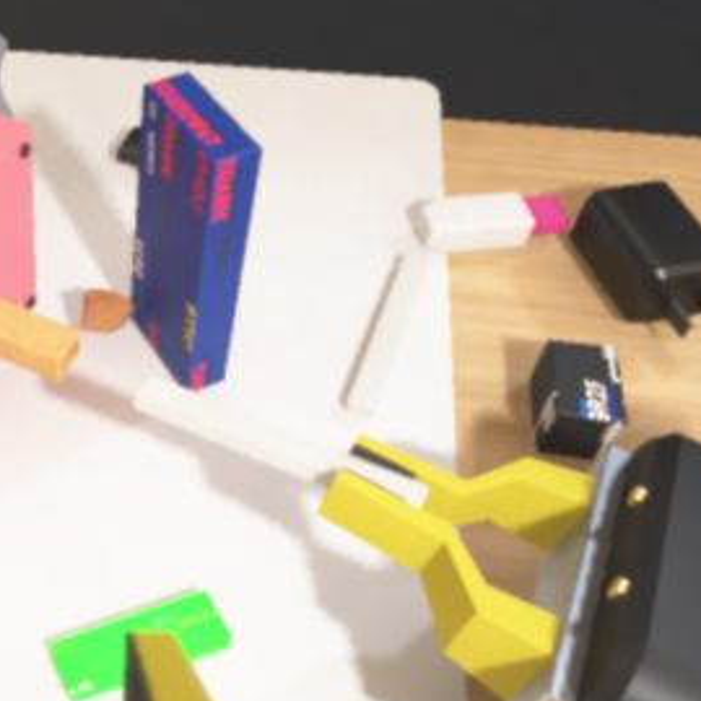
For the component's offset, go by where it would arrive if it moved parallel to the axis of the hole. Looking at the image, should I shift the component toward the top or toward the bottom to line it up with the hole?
Shift it toward the top of the image.
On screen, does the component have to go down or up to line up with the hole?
Up
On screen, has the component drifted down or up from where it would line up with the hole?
Down
